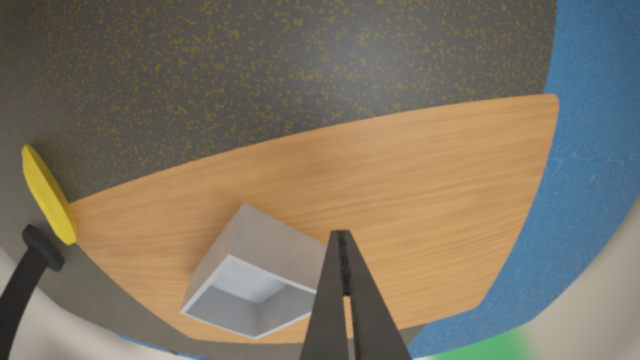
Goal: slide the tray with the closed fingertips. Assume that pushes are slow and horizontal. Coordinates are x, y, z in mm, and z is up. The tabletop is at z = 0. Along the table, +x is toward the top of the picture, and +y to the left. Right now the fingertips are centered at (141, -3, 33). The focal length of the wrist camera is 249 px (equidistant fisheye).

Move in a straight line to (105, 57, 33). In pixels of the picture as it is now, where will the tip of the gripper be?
(240, 270)

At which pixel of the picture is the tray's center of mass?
(250, 282)

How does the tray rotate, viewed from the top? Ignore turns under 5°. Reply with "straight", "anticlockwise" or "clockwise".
anticlockwise
